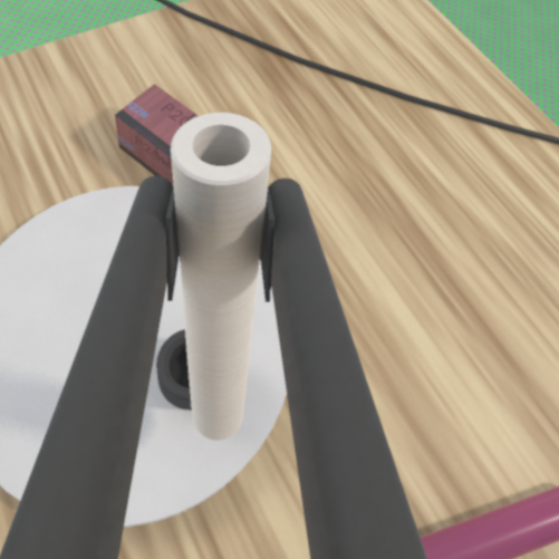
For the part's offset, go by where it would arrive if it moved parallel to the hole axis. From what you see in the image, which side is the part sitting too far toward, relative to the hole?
The right
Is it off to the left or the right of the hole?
right
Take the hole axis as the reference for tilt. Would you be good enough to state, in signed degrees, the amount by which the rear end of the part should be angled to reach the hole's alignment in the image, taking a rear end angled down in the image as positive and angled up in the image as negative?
+9°
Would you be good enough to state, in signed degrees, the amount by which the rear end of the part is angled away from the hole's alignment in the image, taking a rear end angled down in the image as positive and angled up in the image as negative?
-9°
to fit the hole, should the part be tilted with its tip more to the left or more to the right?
left
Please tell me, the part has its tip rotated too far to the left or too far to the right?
Too far to the right.
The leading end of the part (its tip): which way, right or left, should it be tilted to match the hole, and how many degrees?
Left, 3°
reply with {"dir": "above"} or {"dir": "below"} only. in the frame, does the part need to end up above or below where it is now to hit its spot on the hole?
{"dir": "above"}
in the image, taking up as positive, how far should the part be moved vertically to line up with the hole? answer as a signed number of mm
+15.1 mm
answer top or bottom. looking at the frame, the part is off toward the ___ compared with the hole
bottom
